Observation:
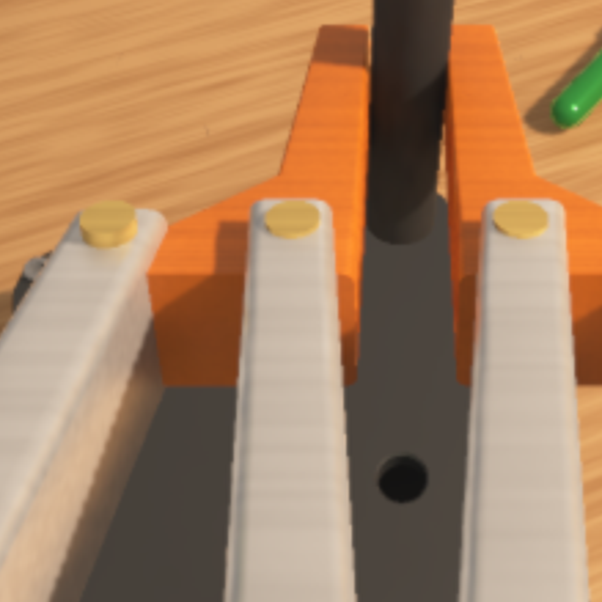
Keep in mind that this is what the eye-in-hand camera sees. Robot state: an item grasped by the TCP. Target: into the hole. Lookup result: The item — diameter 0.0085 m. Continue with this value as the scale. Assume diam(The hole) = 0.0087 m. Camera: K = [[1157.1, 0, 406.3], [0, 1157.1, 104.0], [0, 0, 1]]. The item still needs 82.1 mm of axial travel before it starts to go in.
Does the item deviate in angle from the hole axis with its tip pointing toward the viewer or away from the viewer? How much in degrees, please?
toward, 7 degrees
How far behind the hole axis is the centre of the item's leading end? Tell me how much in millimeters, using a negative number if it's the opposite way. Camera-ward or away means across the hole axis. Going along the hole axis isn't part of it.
-5
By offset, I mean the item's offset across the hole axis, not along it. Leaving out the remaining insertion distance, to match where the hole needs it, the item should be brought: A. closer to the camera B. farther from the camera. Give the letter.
B
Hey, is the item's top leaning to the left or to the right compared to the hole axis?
right
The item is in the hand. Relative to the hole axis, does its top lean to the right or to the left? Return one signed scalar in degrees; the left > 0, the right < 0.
-3
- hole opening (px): x=401, y=477
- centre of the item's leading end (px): x=399, y=219
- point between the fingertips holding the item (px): x=406, y=73
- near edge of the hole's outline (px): x=401, y=501
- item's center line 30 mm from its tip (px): x=412, y=19
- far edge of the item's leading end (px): x=399, y=194
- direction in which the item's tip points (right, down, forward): [-0.05, 0.76, 0.64]
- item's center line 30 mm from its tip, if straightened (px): x=398, y=42
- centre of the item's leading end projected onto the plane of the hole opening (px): x=401, y=504
